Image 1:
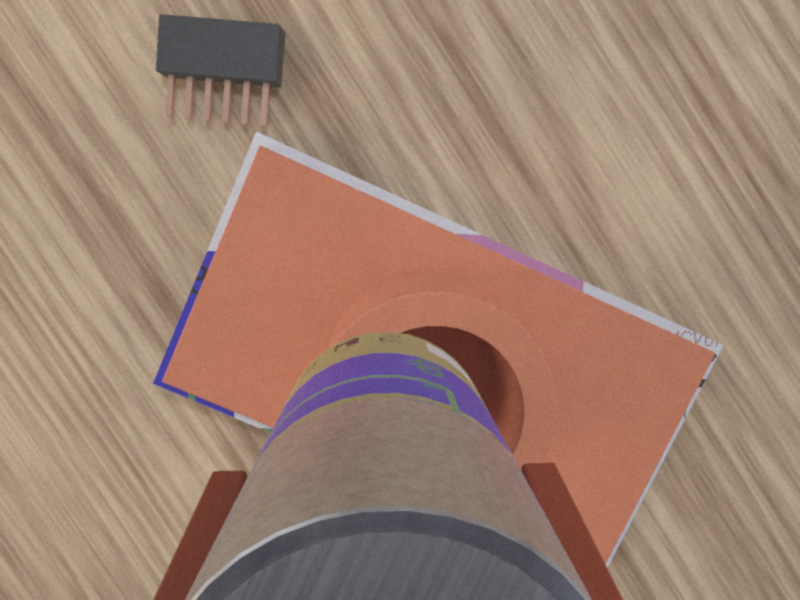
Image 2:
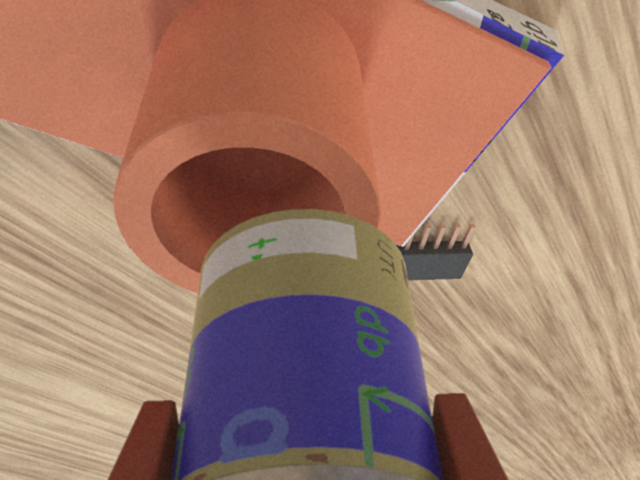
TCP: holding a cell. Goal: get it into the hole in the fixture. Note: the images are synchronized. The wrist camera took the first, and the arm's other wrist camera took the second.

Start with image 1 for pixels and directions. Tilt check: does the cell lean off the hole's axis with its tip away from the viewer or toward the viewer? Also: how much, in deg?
0 degrees

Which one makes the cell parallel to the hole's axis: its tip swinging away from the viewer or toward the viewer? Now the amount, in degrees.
0 degrees

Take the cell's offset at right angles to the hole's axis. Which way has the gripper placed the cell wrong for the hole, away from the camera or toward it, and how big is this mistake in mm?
Toward the camera, 2.7 mm.

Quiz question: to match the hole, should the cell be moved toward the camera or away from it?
Away from it
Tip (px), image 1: (384,429)
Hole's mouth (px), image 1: (434,414)
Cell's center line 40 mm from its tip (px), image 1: (386,565)
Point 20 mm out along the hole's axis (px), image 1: (445,456)
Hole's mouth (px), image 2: (249,224)
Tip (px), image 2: (304,280)
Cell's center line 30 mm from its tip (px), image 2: (307,464)
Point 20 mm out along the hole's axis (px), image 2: (242,318)
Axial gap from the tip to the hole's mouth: 11.6 mm
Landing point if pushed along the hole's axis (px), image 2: (303,229)
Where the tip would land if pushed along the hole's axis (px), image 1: (384,408)
